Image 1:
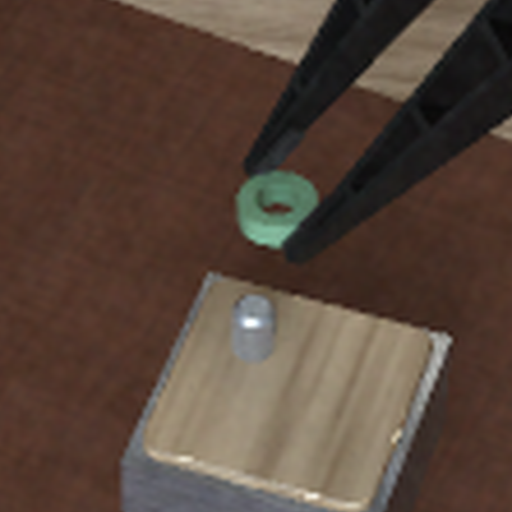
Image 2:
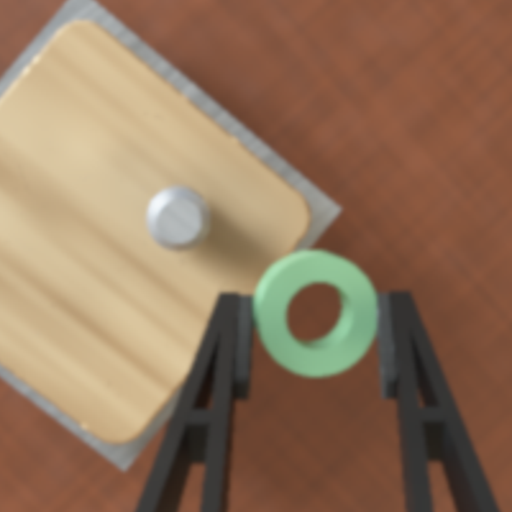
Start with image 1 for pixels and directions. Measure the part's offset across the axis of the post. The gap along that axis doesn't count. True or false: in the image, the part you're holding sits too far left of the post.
False
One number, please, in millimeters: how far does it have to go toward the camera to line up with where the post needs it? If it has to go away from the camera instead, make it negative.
+24 mm
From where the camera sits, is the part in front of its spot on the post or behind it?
behind
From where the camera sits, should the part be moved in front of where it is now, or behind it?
in front
